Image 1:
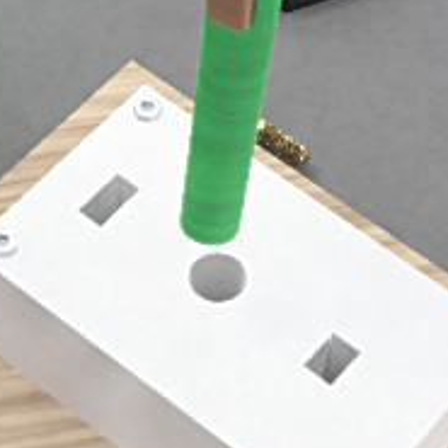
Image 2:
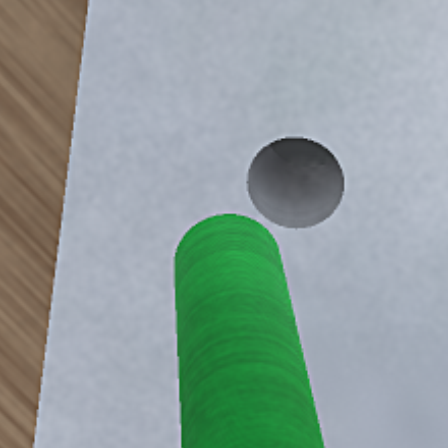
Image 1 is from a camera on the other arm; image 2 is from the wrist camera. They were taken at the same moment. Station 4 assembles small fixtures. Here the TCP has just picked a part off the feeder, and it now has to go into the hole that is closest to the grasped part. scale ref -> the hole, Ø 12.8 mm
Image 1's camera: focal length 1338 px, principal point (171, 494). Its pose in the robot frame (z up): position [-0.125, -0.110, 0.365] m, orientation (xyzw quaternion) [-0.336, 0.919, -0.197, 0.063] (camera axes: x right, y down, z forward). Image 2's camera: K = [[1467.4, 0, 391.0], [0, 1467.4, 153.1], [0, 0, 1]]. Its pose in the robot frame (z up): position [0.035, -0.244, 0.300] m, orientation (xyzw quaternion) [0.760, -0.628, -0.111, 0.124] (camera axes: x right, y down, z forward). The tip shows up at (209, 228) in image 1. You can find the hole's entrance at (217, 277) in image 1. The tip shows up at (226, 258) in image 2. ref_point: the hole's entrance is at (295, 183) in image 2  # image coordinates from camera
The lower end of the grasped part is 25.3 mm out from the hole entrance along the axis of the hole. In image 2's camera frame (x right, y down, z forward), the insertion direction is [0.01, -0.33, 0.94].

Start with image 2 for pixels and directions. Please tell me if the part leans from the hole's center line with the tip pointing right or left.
Left
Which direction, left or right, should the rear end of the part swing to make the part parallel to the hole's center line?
Left
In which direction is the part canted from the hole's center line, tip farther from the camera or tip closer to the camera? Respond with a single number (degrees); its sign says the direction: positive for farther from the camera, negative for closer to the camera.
4
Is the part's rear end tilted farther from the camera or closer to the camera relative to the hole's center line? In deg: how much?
Closer, 4°
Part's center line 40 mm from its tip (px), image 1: (233, 63)
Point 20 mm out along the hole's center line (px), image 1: (222, 222)
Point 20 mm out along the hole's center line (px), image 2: (283, 241)
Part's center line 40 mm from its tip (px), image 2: (249, 426)
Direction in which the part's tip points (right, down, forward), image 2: [-0.16, -0.31, 0.94]
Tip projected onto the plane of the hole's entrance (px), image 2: (249, 182)
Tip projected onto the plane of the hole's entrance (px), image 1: (203, 297)
